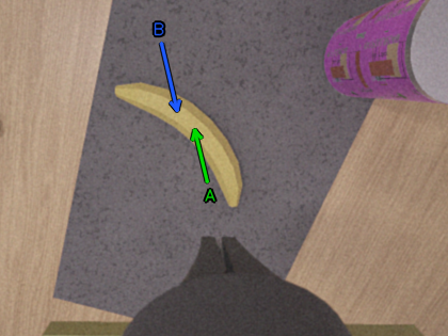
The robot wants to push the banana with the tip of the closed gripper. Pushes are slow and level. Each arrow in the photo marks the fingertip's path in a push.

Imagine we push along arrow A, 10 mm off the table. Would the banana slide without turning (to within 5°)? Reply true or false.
false
